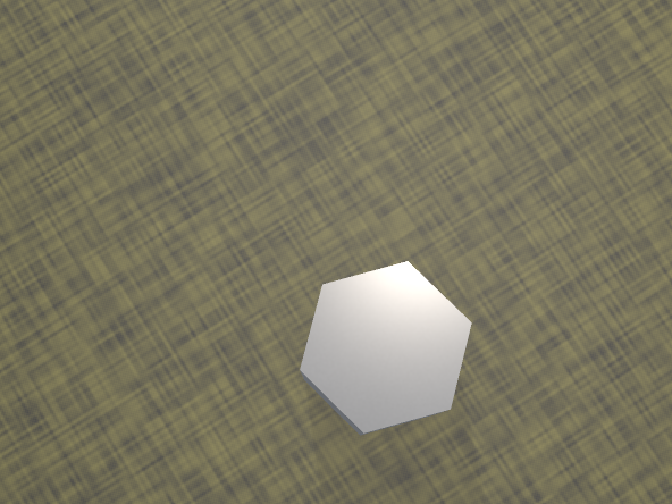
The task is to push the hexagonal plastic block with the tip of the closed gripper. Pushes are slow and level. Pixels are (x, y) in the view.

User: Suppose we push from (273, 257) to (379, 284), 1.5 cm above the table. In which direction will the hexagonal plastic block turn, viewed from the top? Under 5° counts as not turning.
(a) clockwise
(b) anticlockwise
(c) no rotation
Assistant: a

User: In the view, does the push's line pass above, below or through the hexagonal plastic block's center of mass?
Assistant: Above it

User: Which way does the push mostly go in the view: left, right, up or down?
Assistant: right
